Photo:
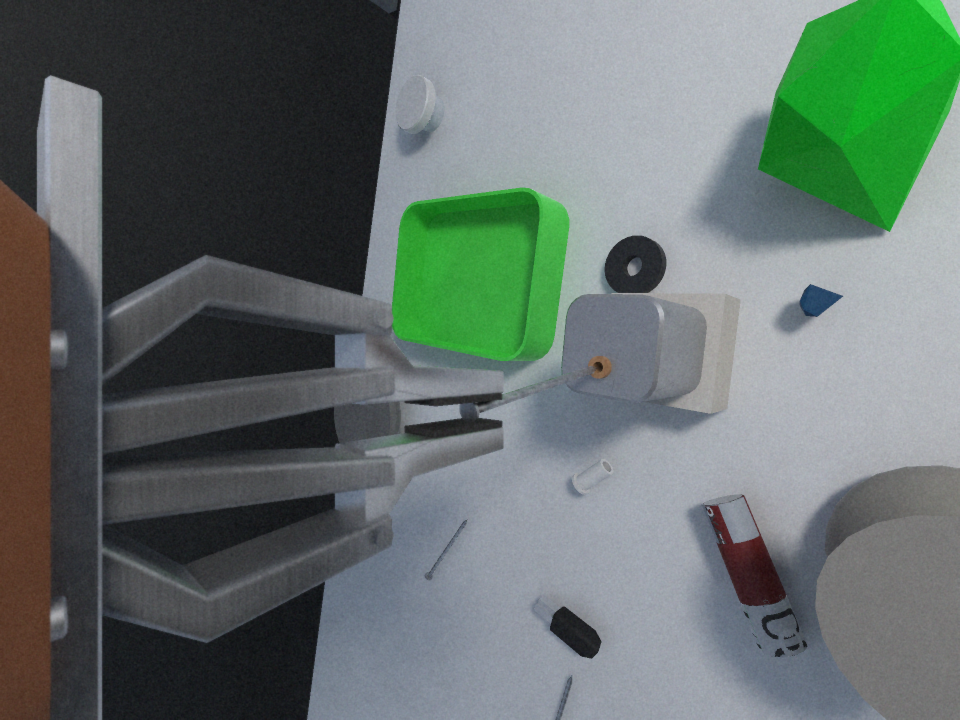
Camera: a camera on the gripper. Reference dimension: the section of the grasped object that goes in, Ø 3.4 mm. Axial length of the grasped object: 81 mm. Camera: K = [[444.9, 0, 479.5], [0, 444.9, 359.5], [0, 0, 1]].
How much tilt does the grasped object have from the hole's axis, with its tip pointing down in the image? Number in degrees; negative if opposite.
-9
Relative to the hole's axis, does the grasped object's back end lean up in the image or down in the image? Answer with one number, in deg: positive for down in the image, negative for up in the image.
9
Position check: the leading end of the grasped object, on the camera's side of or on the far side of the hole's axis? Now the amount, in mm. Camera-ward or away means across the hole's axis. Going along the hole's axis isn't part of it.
0 mm
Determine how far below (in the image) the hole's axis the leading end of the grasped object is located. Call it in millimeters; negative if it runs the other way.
0
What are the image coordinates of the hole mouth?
x=597, y=367
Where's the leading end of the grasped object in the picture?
x=596, y=367
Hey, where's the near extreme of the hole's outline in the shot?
x=603, y=367
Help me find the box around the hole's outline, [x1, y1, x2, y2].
[592, 361, 603, 372]
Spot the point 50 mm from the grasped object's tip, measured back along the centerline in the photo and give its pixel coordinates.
x=528, y=391
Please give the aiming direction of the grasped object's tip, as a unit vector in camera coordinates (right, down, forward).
[0.67, -0.15, 0.73]
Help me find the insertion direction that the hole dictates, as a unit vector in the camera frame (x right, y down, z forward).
[0.68, 0.00, 0.73]
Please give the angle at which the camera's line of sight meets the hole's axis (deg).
28 degrees
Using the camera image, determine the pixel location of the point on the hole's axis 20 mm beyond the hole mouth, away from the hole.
x=573, y=367
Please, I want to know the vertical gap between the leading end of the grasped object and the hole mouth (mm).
2 mm
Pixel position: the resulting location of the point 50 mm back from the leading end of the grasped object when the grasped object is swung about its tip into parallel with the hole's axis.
x=526, y=369
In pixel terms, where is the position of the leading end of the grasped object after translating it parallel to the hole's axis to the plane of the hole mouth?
x=598, y=367
